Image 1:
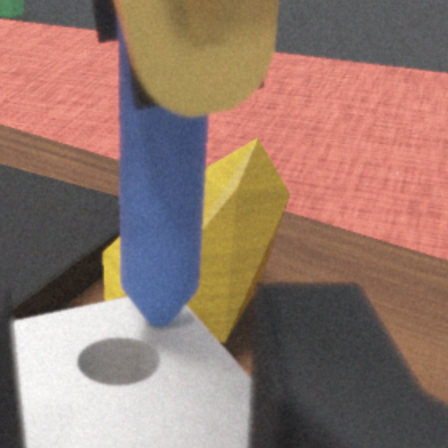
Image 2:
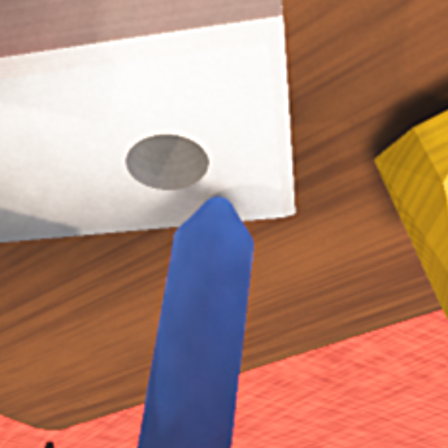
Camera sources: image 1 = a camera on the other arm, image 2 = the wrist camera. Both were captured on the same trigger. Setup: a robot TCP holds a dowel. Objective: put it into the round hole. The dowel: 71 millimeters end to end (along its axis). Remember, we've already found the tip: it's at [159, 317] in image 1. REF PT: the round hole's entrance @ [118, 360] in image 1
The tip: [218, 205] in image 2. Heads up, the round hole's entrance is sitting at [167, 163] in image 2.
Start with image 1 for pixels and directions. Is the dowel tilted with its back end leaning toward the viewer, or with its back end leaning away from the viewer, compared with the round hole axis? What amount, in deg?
6.7 degrees toward
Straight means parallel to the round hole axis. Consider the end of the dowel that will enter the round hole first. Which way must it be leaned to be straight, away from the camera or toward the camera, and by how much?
Toward the camera, 6.7°
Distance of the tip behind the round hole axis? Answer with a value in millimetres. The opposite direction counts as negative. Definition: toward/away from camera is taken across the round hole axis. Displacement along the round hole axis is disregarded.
9.4
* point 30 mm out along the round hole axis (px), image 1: [117, 168]
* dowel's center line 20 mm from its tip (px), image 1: [161, 207]
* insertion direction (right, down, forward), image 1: [-0.03, 0.86, 0.52]
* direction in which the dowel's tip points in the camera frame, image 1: [-0.03, 0.79, 0.61]
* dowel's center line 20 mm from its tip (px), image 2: [202, 318]
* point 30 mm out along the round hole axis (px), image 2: [159, 351]
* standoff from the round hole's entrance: 1.3 mm
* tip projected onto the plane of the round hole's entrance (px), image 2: [218, 199]
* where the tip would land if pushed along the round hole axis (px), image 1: [158, 325]
